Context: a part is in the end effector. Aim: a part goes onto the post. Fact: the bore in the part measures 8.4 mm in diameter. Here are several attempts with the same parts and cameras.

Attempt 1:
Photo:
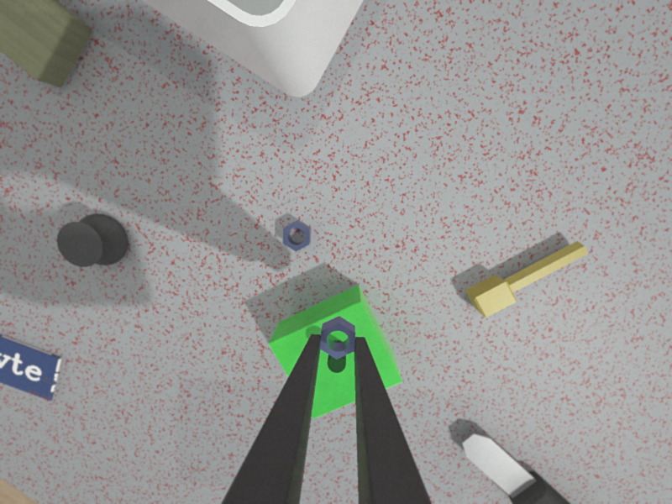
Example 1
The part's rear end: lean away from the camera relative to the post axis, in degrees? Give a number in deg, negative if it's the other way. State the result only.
0
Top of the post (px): x=336, y=365
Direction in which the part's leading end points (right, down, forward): [0.03, -0.21, 0.98]

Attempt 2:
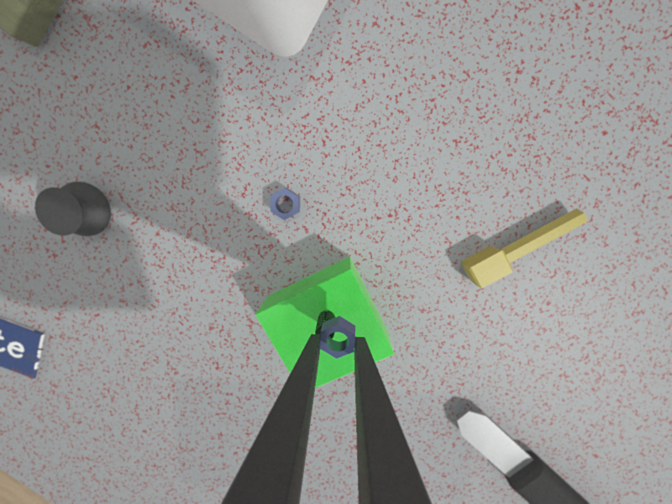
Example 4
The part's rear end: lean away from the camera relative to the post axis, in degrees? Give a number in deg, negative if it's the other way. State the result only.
5
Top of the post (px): x=324, y=333
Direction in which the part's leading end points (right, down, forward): [0.08, -0.30, 0.95]

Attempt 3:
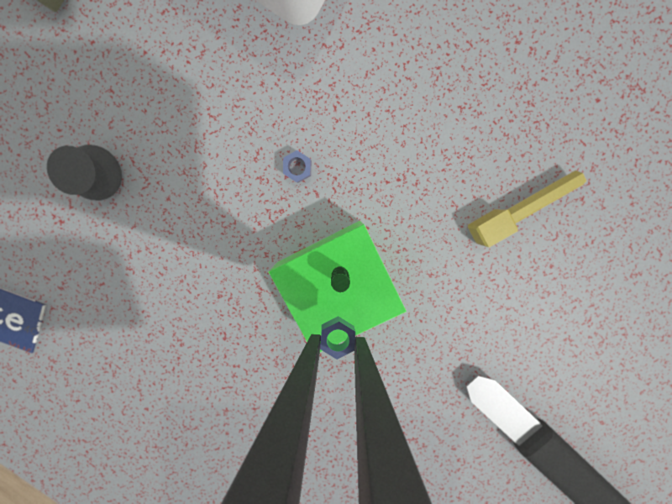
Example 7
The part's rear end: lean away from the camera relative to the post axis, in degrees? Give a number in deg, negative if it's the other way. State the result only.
-3
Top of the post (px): x=340, y=283
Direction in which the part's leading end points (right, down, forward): [-0.04, -0.10, 0.99]
